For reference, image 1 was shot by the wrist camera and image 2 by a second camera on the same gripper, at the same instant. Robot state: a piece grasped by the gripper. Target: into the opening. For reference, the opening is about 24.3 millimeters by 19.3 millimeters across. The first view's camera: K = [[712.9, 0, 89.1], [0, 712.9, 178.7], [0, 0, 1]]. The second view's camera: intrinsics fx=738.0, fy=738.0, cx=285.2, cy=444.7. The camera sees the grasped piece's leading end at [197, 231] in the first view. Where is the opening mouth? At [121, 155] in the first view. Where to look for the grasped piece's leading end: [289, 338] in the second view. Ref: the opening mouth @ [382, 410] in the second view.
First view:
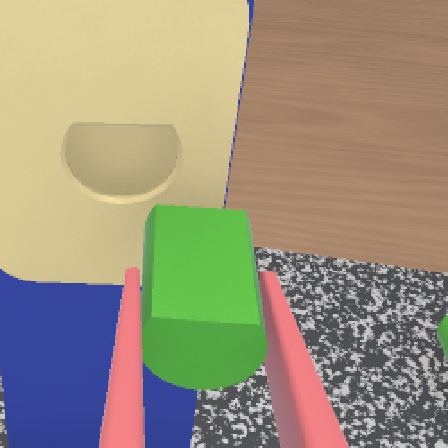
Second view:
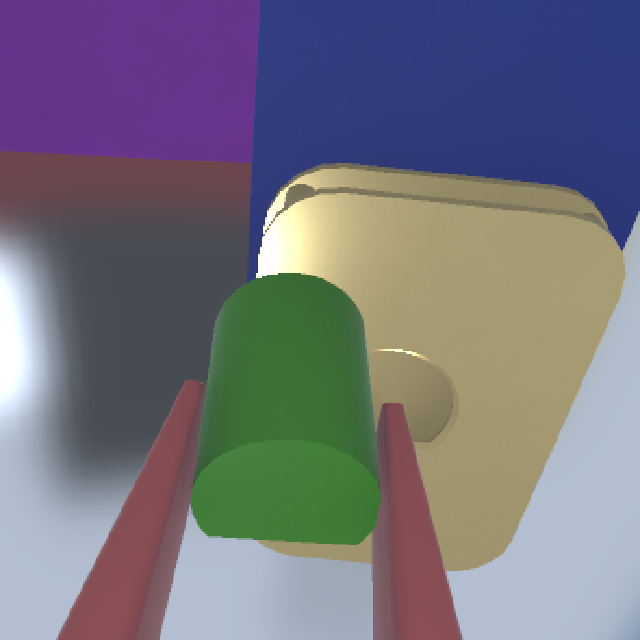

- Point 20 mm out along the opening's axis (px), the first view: [120, 214]
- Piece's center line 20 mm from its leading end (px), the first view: [199, 293]
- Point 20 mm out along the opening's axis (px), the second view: [386, 493]
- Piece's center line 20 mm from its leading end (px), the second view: [287, 426]
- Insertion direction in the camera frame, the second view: [0.07, -0.67, 0.73]
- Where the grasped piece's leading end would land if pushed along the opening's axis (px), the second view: [291, 321]
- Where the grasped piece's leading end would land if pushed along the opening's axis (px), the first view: [195, 217]

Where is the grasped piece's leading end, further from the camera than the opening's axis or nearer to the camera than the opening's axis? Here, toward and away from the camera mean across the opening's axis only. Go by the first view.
Further

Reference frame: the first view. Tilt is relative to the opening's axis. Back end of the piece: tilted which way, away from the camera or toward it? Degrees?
Toward the camera, 2.4°

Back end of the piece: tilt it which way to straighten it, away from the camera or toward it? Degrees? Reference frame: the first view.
Away from the camera, 2.4°

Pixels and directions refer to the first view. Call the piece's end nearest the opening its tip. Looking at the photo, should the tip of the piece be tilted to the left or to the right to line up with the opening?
To the left.

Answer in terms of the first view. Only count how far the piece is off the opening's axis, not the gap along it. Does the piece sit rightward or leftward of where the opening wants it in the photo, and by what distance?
Rightward, 15.6 mm

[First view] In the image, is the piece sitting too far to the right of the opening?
Yes

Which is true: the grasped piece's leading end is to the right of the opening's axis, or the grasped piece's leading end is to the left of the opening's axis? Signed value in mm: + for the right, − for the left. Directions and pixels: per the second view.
-15.5

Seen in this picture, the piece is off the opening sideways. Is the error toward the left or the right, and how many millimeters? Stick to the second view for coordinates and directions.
Toward the left, 15.5 mm
